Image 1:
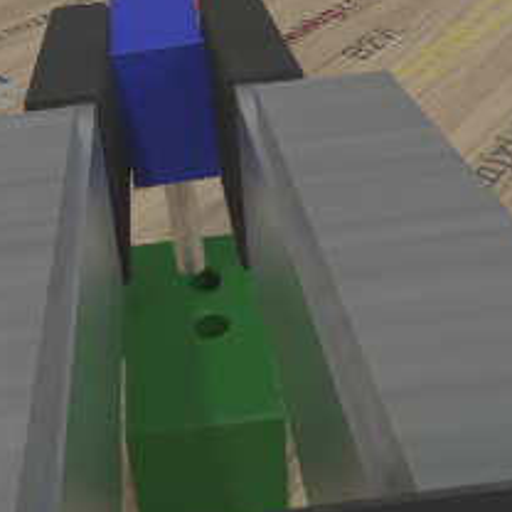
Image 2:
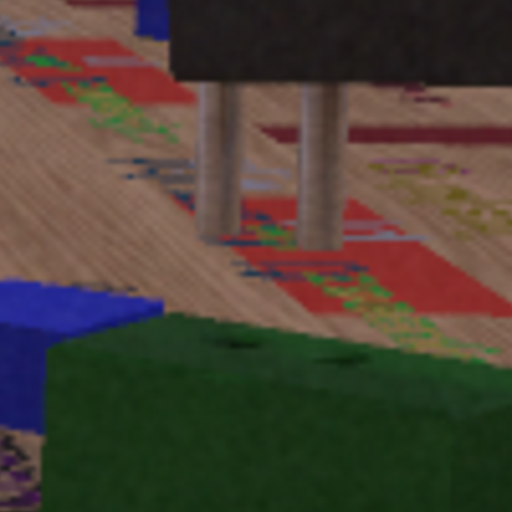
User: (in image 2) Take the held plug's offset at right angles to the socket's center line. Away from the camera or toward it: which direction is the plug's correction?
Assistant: Away from the camera.

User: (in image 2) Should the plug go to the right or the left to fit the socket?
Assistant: It should go to the right.
